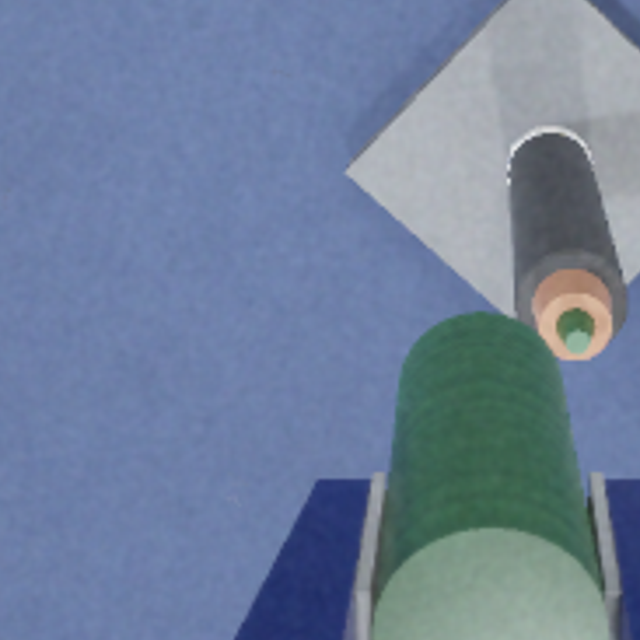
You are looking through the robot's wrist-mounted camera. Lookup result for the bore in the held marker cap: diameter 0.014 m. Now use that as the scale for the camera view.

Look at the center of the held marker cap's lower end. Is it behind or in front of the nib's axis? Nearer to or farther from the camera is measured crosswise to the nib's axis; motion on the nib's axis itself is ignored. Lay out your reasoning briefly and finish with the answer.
Leading end at (480, 388), nib at (577, 342)
Gap along the axis ≈ 66.1 mm
Pushed straight on, it lands at (482, 206)
Its miss has a component of 144.3 px toward the viewer
Scale that way ≈ 6.27 px/mm
Offset = 144.3 / 6.27 = 23.0 mm
Final answer: in front
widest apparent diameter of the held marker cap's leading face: 164 px
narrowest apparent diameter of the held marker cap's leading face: 153 px
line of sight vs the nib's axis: 22°
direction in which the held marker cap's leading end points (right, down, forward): [-0.02, -0.24, 0.97]
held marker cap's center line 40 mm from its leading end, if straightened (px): (478, 605)
